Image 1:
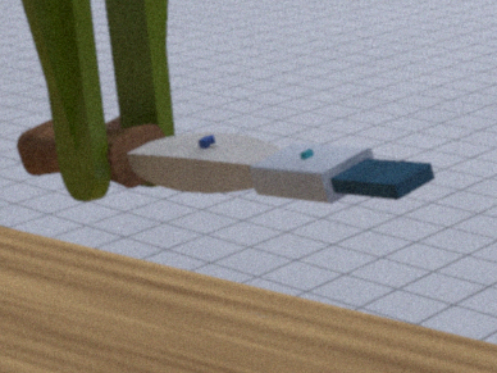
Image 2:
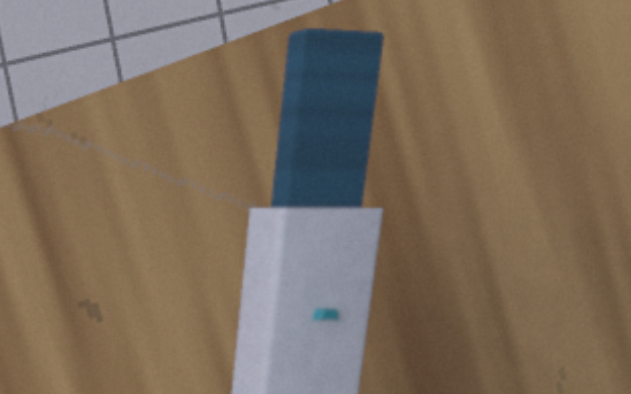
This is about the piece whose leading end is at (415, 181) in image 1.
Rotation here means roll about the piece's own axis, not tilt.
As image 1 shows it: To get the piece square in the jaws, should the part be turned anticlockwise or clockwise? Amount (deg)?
13° clockwise

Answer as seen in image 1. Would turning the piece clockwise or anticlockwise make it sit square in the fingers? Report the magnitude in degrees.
13° clockwise
